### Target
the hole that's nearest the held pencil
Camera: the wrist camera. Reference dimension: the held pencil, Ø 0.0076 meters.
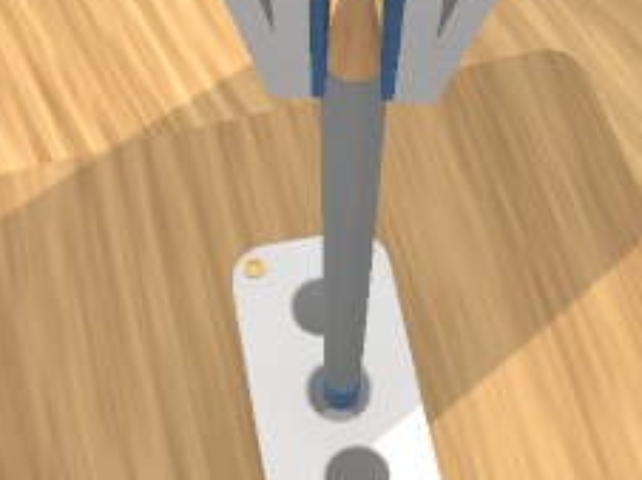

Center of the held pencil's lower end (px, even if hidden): [341, 394]
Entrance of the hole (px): [339, 389]
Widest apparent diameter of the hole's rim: 63 px
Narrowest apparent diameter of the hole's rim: 59 px
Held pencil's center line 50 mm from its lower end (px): [344, 315]
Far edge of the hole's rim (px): [341, 359]
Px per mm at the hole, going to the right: 4.7
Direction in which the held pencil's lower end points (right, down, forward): [0.00, 0.49, 0.87]
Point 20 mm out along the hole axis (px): [341, 361]
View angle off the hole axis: 16°
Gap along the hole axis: 0.2 mm
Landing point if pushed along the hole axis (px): [341, 394]

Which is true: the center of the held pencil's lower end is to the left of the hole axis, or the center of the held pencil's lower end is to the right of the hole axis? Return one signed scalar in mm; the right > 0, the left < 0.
0.5

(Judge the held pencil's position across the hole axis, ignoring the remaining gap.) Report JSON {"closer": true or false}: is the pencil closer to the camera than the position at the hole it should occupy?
{"closer": true}

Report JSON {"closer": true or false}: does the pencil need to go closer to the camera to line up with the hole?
{"closer": false}
